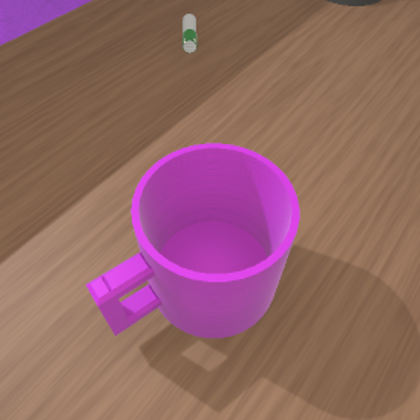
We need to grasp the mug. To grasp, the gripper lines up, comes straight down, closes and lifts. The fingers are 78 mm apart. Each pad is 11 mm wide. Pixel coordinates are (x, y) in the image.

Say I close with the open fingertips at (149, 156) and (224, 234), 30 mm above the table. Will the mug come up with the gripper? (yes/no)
yes
